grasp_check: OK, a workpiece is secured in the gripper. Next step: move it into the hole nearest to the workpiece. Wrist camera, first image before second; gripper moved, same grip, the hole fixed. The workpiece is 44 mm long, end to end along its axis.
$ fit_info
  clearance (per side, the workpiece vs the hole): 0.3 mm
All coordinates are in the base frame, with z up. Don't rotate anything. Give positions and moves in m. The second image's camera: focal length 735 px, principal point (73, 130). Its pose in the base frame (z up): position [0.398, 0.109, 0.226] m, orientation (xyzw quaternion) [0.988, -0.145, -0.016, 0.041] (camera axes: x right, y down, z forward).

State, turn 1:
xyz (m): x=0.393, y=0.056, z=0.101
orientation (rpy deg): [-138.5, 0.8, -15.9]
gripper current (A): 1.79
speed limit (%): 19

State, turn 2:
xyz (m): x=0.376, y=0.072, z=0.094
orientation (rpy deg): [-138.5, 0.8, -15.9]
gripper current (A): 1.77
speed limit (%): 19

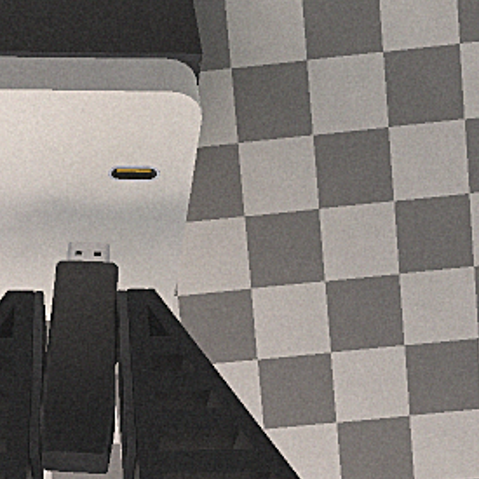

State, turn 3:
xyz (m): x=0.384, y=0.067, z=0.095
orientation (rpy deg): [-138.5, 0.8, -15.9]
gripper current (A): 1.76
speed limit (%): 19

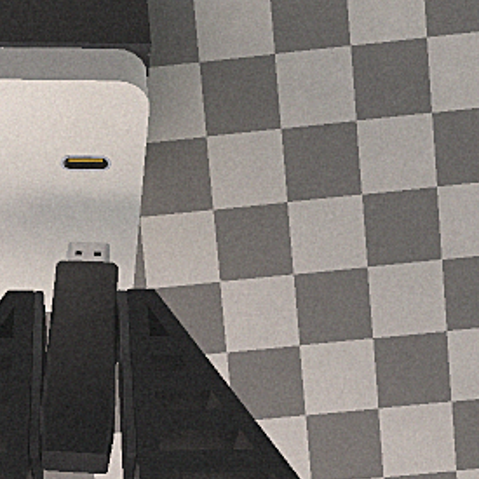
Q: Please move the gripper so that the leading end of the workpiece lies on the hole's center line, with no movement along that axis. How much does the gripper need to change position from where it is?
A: x=0.002, y=0.009, z=0.007
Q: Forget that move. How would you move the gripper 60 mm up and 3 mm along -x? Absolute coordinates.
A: x=0.381, y=0.067, z=0.155
